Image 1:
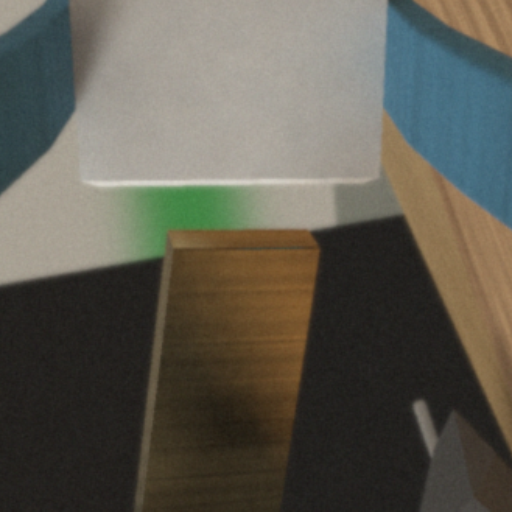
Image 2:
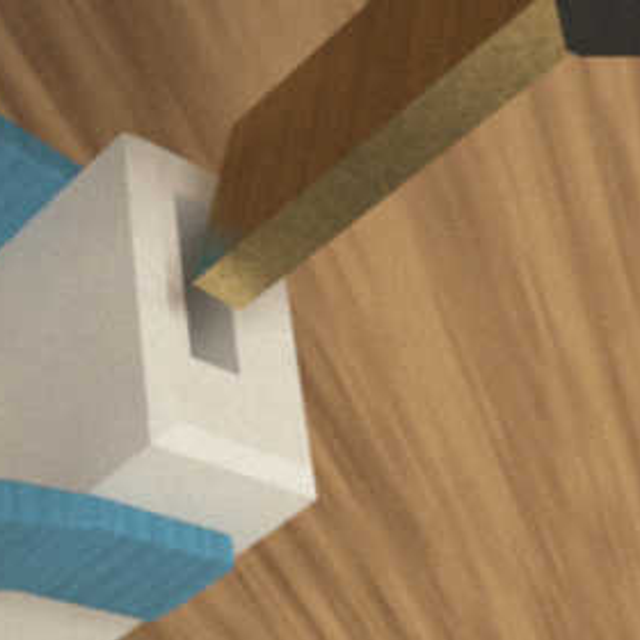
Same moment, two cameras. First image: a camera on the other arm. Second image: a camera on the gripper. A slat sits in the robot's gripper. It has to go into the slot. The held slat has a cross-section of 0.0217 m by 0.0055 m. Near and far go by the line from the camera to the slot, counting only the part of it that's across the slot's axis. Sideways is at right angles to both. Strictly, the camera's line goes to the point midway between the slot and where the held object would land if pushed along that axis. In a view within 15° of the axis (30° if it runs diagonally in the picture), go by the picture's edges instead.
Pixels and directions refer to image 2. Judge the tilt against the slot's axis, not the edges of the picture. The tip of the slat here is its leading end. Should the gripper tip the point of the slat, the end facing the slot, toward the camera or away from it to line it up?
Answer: Toward the camera
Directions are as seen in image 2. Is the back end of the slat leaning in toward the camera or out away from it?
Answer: toward
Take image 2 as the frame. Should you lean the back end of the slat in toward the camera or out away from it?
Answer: away
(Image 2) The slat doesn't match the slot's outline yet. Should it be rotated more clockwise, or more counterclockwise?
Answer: It should be rotated more counterclockwise.
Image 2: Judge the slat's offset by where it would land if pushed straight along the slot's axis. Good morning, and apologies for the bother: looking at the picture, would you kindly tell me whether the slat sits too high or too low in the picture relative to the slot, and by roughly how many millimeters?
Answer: Too high, by 3 mm
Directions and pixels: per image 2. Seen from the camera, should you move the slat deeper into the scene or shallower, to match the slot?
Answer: Deeper
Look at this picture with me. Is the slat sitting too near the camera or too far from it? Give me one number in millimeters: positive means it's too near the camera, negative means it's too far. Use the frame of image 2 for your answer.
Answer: +2 mm
